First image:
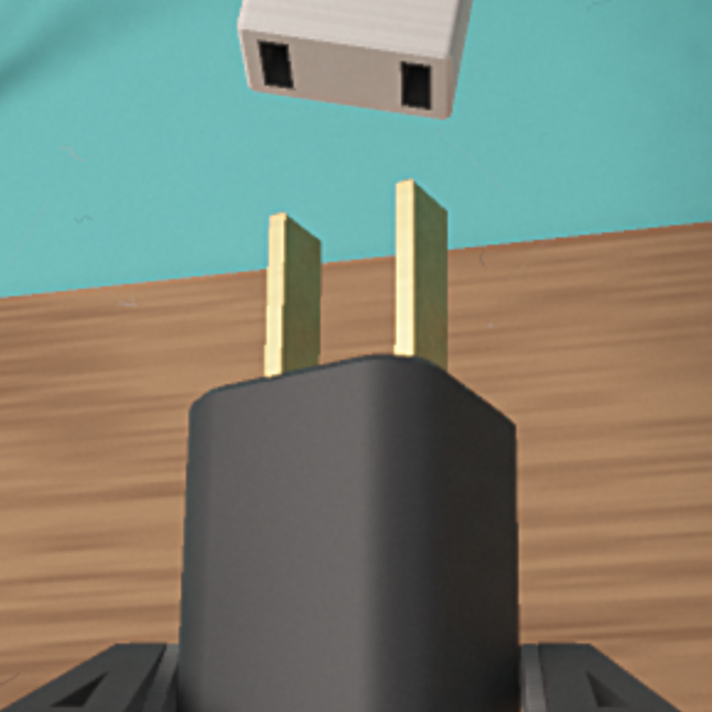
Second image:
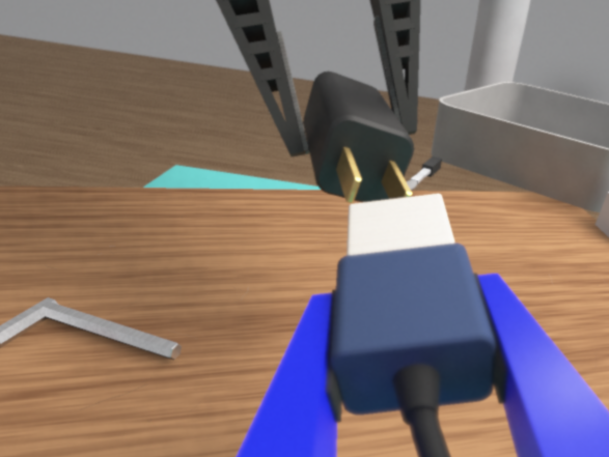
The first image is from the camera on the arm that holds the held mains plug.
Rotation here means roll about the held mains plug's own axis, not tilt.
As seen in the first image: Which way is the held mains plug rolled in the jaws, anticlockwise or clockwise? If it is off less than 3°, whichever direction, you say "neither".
Anticlockwise
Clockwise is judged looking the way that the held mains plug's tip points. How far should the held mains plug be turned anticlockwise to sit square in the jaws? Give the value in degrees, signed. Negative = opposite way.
-28
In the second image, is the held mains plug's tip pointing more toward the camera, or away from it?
Toward
